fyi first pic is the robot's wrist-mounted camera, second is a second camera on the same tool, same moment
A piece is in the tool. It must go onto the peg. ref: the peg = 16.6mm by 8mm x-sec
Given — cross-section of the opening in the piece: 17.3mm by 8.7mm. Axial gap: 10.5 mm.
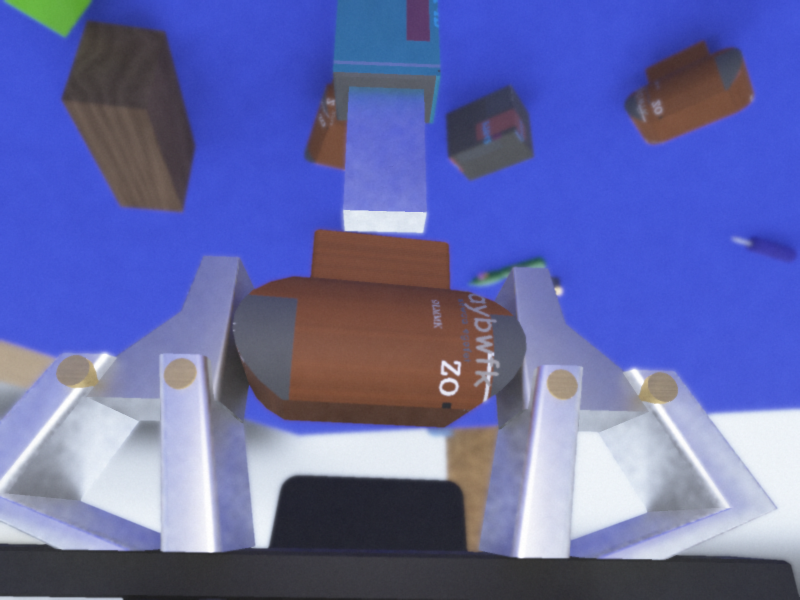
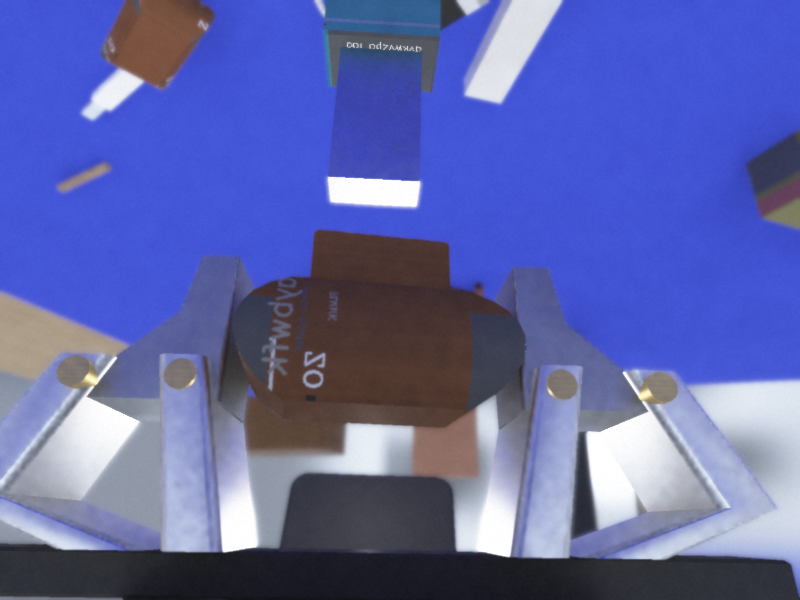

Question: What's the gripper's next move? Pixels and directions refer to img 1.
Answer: Twist the piece 7° anticlockwise, as seen from its tail end. Move the piece 1 mm to the right and 5 mm further from the camera. Then slide it straight on.
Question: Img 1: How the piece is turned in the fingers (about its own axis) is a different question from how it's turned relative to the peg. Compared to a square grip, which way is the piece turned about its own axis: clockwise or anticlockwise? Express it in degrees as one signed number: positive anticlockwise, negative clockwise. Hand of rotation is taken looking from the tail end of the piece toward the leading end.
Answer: -7
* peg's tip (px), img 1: [384, 221]
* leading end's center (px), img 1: [377, 255]
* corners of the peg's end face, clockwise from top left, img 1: [342, 210], [426, 212], [423, 232], [344, 230]
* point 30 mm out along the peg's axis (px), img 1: [382, 363]
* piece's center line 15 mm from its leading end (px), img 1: [375, 330]
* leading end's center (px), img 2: [377, 255]
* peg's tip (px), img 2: [373, 192]
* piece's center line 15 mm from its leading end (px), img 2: [375, 330]
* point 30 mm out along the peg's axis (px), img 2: [365, 345]
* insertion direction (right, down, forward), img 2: [0.03, -0.92, 0.40]
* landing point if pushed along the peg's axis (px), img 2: [380, 208]
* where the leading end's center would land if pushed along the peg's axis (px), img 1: [378, 207]
